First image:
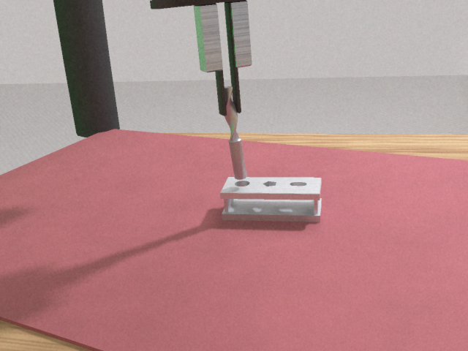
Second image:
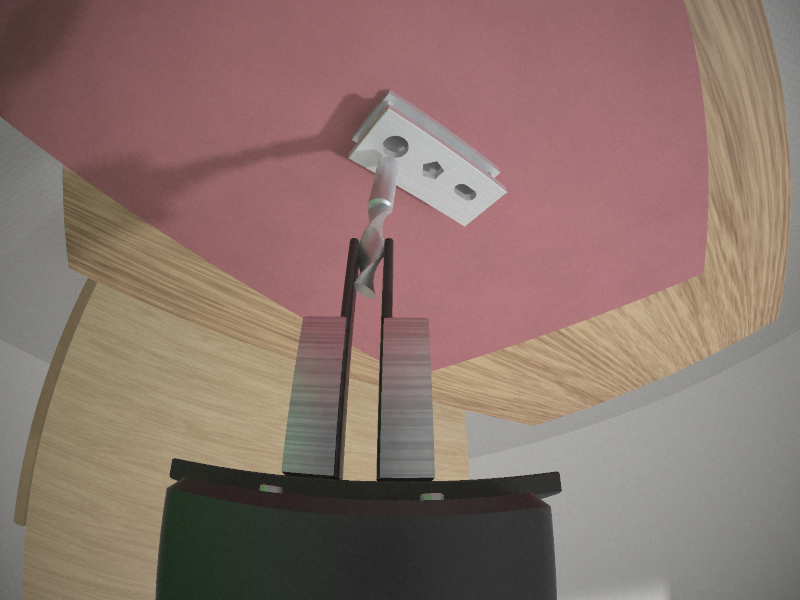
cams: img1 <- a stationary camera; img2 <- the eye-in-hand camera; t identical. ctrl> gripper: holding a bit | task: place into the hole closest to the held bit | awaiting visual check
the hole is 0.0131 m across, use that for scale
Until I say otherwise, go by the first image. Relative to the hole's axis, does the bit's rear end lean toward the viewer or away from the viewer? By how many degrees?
1 deg toward
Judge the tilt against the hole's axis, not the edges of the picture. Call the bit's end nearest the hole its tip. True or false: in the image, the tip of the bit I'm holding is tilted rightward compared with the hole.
True
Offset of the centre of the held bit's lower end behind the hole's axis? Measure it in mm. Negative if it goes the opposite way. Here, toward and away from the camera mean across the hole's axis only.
-6.4
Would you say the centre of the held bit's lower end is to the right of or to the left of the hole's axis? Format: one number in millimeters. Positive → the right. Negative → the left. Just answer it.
-0.7
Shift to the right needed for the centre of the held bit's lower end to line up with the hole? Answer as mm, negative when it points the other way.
0.7
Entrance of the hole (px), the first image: (242, 183)
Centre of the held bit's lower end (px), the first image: (240, 178)
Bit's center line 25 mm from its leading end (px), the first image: (236, 150)
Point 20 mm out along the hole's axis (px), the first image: (240, 161)
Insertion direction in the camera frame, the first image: [0.07, 0.93, 0.36]
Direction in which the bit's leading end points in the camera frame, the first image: [0.15, 0.91, 0.38]
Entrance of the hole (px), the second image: (395, 146)
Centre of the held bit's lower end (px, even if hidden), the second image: (388, 164)
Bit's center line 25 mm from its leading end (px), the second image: (382, 195)
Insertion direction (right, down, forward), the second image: [0.00, -0.82, 0.57]
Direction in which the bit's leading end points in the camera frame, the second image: [0.08, -0.81, 0.58]
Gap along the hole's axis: 7.7 mm
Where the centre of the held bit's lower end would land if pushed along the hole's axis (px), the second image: (388, 156)
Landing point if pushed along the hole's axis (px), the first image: (241, 186)
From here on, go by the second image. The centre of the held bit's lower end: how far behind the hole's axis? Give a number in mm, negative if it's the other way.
5.6
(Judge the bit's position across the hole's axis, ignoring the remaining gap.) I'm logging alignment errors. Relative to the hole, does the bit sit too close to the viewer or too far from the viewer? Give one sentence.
It sits too far from the viewer.
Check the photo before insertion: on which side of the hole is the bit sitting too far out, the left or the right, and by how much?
The left, 3.2 mm
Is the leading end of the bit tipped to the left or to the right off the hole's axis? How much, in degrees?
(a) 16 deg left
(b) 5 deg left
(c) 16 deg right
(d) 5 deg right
d
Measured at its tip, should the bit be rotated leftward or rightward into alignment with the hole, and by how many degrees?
Leftward, 5°
